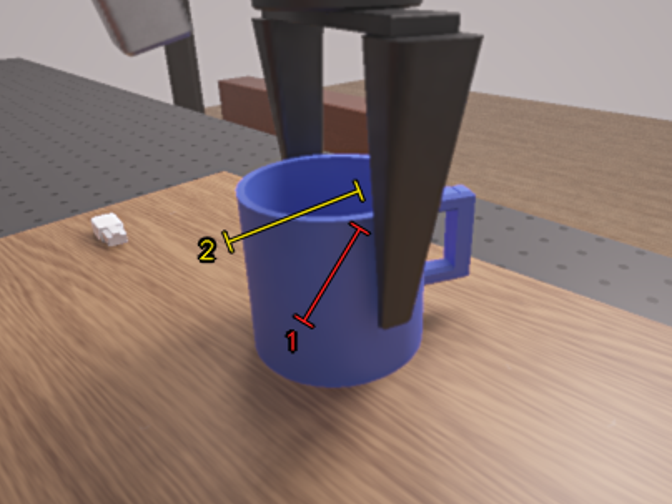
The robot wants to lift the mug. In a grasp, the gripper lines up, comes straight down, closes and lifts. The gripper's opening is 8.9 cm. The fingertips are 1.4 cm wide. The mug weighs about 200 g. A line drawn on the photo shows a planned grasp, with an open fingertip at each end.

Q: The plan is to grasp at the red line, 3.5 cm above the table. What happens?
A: It's held firmly, and lifts cleanly.
